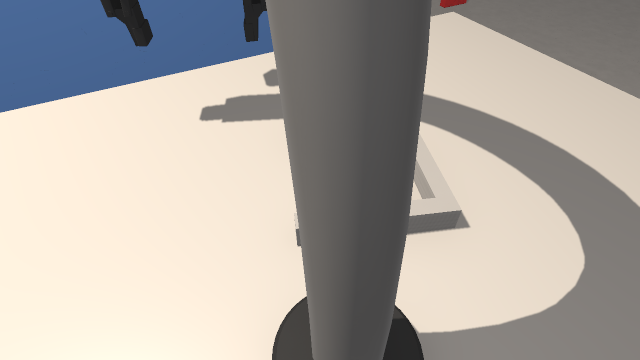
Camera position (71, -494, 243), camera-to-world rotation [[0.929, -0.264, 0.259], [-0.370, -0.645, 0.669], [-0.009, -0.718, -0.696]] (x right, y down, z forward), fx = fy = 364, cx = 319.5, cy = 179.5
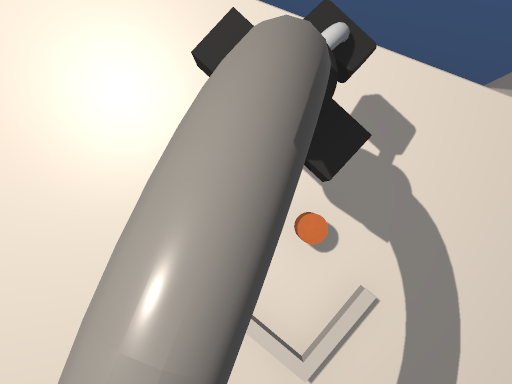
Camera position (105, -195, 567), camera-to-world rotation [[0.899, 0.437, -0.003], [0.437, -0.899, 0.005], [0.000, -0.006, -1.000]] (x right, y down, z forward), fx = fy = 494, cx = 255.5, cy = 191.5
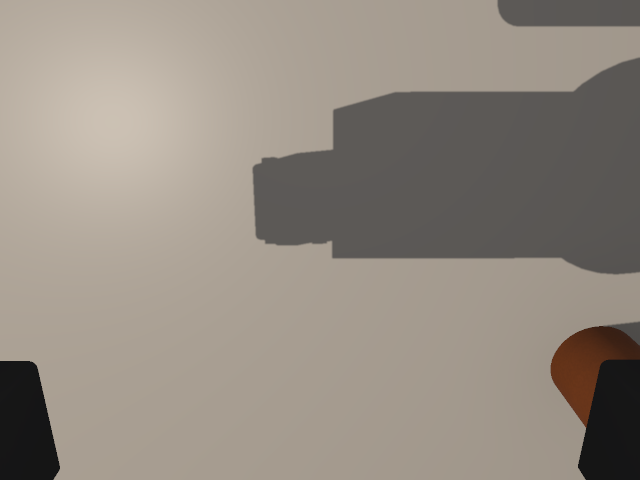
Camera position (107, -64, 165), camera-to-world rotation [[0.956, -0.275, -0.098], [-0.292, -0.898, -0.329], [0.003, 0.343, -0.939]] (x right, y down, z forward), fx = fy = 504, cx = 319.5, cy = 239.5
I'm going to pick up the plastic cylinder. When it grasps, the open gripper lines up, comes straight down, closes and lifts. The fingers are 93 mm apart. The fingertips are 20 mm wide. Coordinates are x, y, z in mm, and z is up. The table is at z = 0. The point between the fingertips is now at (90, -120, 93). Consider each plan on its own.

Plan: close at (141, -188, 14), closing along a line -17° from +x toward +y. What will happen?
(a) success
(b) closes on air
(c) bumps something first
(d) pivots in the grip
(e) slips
c

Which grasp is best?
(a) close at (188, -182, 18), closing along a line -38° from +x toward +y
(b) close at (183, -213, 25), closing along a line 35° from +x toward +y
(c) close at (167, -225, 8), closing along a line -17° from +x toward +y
(b)

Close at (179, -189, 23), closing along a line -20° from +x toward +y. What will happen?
It's held firmly, and lifts cleanly.
